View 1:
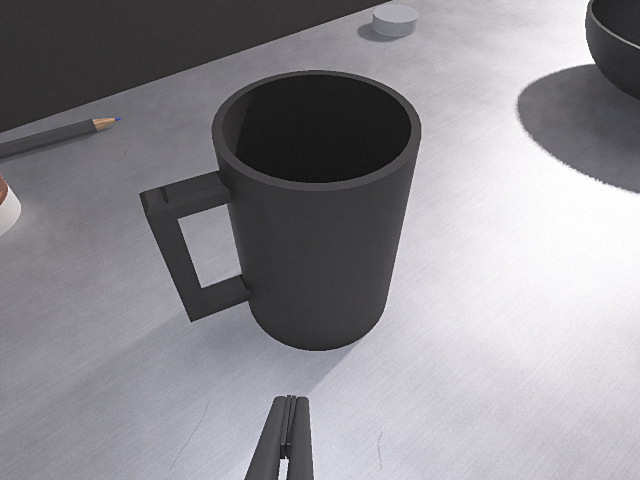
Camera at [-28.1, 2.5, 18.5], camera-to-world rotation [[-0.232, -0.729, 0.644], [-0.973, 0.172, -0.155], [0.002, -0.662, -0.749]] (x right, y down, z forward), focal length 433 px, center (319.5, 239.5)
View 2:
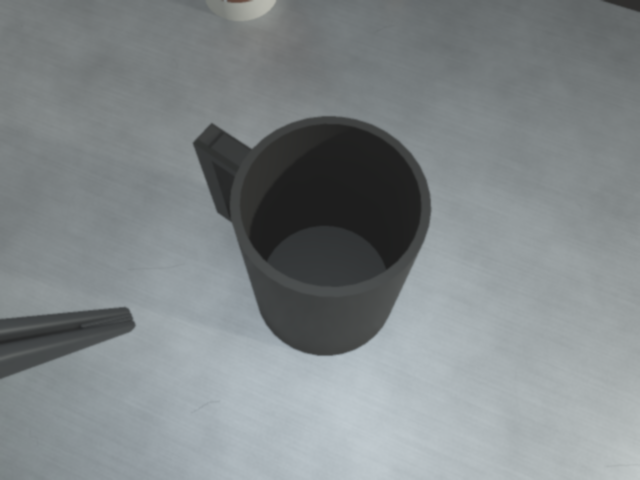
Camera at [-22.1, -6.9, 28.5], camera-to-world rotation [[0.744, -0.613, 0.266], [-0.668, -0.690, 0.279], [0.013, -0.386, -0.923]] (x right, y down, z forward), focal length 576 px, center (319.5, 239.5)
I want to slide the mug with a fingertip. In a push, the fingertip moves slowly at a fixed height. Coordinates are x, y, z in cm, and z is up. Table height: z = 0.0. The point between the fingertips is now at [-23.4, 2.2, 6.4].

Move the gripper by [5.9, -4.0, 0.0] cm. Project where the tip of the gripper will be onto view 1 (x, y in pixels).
[364, 228]

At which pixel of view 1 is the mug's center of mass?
[303, 234]

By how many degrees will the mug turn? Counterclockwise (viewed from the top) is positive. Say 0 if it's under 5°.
19

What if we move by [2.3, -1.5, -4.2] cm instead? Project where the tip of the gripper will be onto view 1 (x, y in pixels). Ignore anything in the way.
[323, 378]

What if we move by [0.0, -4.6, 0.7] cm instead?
[449, 355]

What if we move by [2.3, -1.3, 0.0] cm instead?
[318, 323]

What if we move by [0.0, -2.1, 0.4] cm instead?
[366, 378]

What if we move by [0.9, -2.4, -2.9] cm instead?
[359, 393]

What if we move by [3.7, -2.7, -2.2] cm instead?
[346, 312]

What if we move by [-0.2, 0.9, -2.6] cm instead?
[270, 446]
